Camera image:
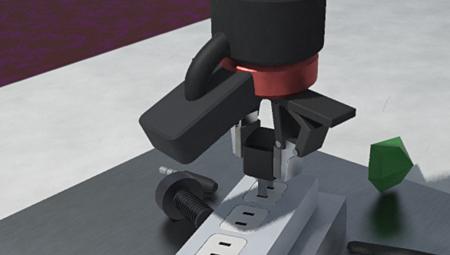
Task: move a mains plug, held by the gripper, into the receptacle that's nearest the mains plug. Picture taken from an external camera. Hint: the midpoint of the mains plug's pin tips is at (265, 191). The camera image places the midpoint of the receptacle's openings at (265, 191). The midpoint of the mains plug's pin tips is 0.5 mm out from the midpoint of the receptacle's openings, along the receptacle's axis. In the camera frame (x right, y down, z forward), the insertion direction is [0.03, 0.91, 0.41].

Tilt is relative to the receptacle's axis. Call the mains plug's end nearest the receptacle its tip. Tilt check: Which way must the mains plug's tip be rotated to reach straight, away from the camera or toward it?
The tip must be rotated 3° toward the camera.
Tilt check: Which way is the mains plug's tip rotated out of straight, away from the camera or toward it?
The tip is rotated 3° away from the camera.
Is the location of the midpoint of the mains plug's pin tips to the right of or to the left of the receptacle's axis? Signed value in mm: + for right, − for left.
0.0
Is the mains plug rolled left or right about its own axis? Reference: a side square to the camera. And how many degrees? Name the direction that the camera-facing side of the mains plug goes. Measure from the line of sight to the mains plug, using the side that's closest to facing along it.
22° left
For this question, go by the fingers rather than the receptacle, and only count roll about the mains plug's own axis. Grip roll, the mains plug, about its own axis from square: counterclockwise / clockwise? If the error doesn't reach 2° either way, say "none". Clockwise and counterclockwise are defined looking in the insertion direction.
counterclockwise
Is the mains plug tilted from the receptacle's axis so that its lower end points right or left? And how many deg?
3° left
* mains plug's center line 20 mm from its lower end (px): (266, 167)
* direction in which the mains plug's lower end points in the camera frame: [-0.02, 0.89, 0.46]
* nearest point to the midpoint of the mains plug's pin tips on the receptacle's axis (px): (265, 191)
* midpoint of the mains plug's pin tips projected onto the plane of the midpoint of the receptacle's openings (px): (265, 191)
